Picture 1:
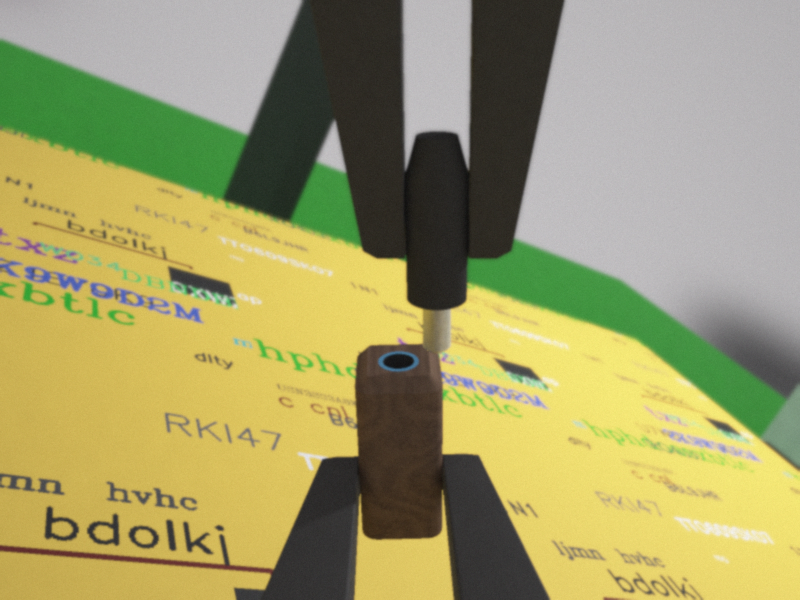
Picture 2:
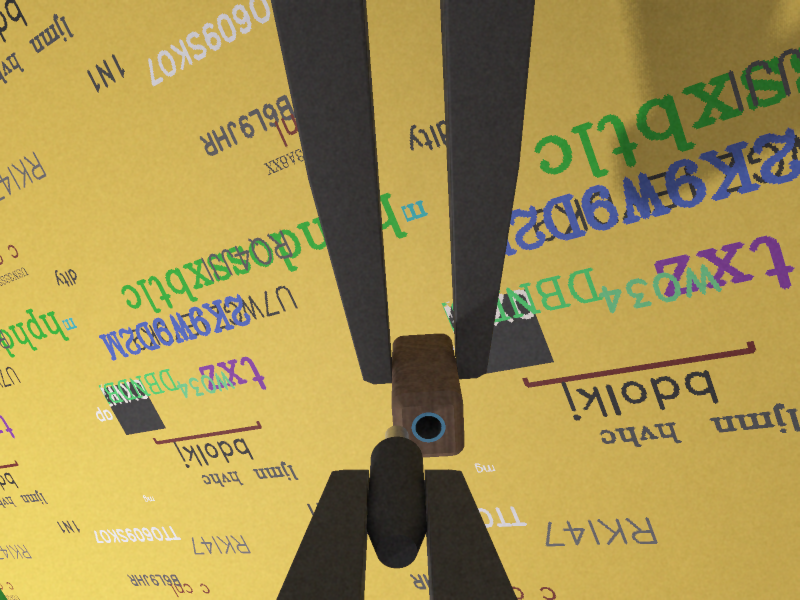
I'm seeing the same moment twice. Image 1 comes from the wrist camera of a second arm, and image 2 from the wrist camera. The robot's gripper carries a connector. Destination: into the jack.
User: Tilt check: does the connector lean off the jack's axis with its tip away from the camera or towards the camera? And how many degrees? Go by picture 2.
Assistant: 0°
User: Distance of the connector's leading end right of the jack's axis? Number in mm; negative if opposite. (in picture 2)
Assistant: -8
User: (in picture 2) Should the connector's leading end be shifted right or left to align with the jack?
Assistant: right
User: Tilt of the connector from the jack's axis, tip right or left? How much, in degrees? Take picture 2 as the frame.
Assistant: 0°
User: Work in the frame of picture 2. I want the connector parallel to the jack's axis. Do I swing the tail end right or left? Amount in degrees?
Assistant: 0°
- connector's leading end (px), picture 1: [436, 348]
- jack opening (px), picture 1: [398, 361]
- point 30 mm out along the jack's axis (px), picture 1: [395, 216]
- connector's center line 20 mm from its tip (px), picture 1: [436, 253]
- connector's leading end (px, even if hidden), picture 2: [396, 434]
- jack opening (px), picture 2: [428, 427]
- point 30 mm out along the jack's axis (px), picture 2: [434, 502]
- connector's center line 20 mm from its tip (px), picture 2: [396, 482]
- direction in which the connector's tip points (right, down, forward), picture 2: [0.00, -0.34, 0.94]
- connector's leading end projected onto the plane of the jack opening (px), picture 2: [396, 428]
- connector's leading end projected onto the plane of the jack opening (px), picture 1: [436, 361]
